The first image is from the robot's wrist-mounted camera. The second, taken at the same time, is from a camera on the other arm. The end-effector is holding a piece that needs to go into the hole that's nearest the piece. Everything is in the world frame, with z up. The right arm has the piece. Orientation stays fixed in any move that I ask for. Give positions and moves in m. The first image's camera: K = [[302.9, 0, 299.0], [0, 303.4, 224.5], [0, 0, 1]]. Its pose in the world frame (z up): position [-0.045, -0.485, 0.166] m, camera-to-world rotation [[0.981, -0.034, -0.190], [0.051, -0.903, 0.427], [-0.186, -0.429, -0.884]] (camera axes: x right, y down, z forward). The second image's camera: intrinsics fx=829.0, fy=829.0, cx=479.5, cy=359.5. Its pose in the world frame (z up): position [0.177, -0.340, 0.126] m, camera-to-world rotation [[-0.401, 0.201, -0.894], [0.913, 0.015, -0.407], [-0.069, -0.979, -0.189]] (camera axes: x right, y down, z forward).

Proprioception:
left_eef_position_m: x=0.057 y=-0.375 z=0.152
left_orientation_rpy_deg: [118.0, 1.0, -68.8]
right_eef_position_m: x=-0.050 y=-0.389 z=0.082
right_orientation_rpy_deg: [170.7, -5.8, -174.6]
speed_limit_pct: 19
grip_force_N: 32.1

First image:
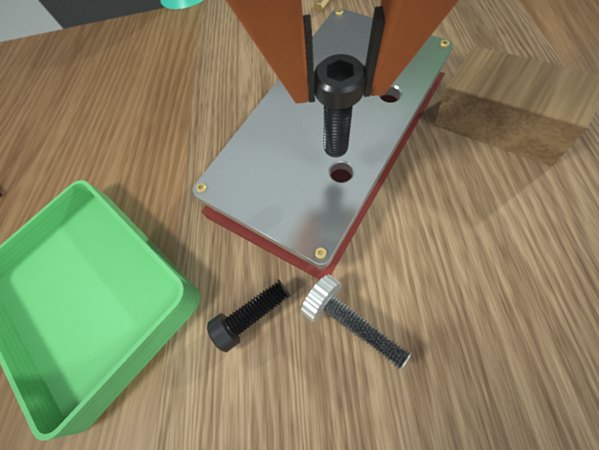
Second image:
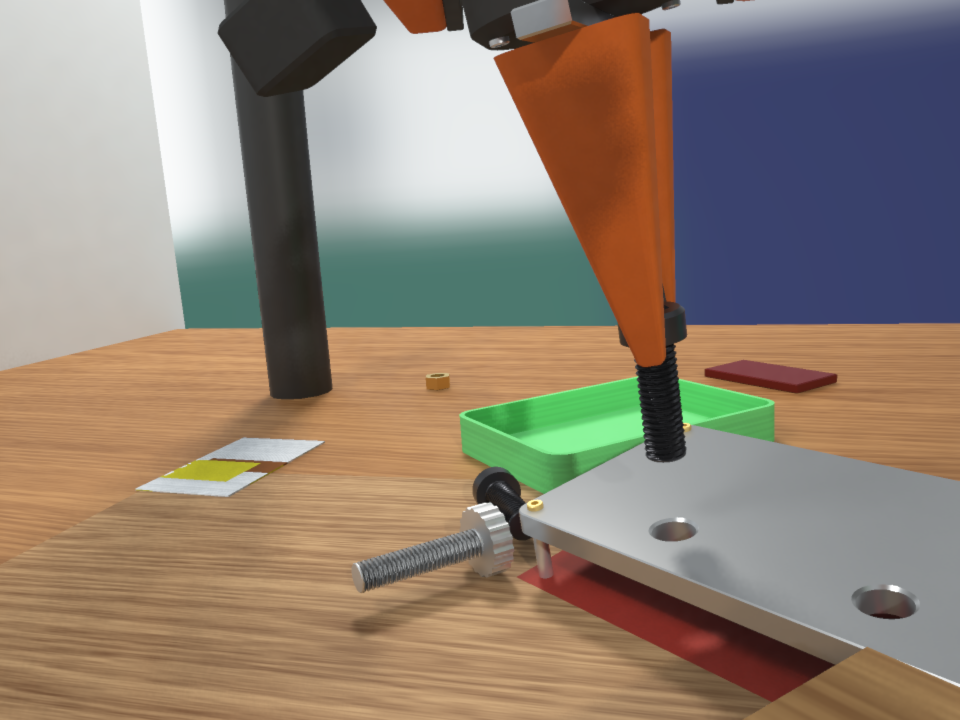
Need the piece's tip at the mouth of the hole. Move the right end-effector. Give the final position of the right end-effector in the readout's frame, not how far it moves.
x=-0.049 y=-0.387 z=0.060

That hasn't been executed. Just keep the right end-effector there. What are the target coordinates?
x=-0.050 y=-0.389 z=0.082

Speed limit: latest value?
19%
